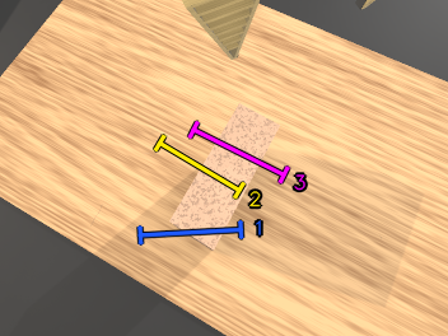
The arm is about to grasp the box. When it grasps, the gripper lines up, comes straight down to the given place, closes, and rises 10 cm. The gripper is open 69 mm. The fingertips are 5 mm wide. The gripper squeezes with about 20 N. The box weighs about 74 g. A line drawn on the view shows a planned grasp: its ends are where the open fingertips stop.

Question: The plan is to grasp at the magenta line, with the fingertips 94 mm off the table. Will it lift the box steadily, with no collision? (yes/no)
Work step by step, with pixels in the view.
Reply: Open fingertips: (193, 129) and (284, 174)
Way in: clear.
The fingers overlap it by 4 mm from their tips.
Width at the pads: 32 mm
Once gripped, the pads press on it head-on.
Weight: about 74 g
Center of mass: (224, 183), 16 mm horizontally from the middle of where it's gripped
The pads can hold that.
Answer: yes
